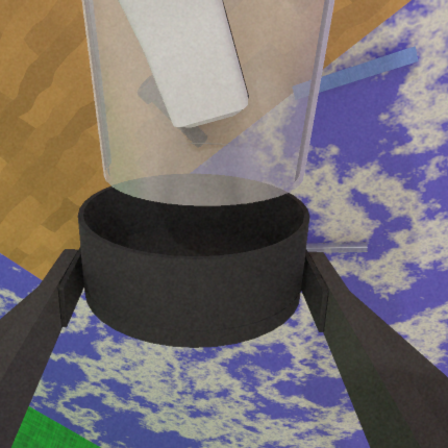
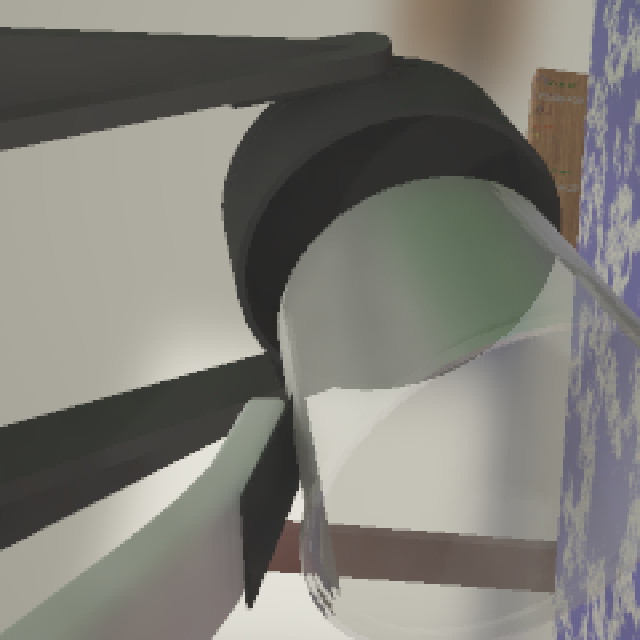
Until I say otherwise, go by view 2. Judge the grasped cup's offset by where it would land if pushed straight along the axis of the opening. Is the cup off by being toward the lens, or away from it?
Away from the lens, 2 mm.

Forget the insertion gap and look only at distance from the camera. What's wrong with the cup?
Too far from the camera.

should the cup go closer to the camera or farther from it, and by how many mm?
closer to the camera, 2 mm
